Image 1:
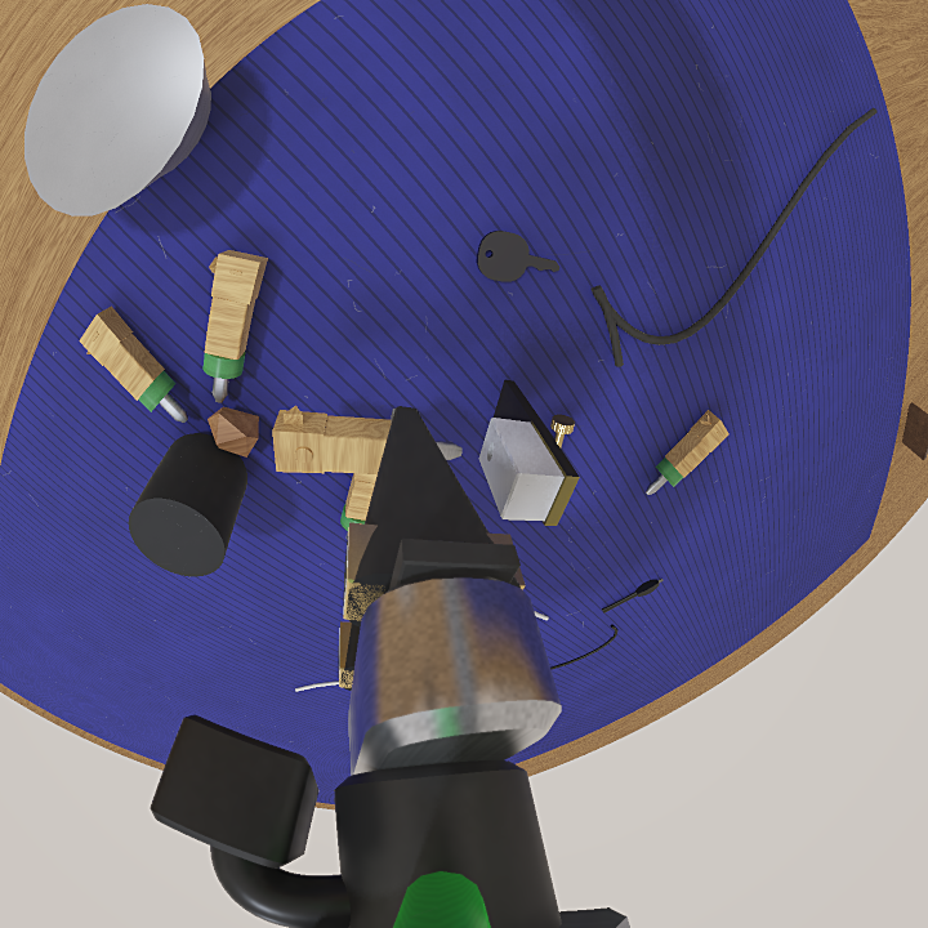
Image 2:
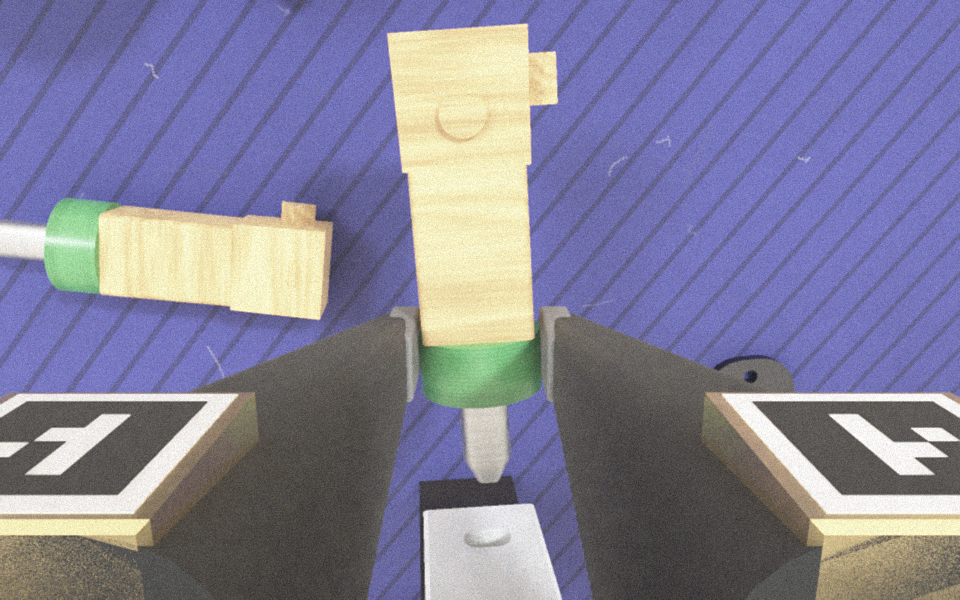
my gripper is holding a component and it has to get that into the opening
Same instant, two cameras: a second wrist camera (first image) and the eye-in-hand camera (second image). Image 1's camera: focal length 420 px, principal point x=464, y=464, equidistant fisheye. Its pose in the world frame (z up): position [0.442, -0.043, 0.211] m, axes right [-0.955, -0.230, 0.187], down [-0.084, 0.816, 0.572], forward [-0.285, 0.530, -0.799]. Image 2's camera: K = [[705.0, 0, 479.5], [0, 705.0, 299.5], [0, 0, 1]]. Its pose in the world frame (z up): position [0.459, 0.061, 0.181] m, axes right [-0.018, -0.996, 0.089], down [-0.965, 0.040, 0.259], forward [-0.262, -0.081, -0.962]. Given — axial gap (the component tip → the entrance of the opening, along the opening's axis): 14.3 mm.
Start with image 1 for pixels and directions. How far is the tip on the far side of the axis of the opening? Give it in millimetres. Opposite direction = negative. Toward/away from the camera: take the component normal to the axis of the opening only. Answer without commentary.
-2.5
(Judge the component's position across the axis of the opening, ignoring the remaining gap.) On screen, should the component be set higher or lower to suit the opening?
higher
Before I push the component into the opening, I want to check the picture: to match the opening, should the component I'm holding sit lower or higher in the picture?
higher
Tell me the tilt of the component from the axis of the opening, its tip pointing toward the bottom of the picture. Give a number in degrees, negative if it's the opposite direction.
-2
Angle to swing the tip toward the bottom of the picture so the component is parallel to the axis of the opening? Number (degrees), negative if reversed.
+2
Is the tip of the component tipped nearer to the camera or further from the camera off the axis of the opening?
nearer
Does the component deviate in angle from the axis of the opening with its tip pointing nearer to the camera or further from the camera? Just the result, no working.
nearer
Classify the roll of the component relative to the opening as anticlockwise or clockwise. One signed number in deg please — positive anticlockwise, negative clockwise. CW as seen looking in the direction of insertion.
-5
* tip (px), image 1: x=461, y=451
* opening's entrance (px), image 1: x=490, y=451
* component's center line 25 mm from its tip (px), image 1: x=403, y=448
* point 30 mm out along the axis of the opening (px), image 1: x=425, y=445
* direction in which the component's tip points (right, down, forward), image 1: [0.97, 0.06, 0.25]
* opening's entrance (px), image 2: x=487, y=537
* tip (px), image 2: x=488, y=479
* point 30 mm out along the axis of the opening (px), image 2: x=485, y=395
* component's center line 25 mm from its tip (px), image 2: x=480, y=353
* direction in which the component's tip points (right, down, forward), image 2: [0.06, 0.97, 0.25]
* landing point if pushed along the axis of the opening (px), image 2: x=489, y=546
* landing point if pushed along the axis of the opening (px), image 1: x=492, y=454
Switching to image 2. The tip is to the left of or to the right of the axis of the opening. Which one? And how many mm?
0.4 mm right
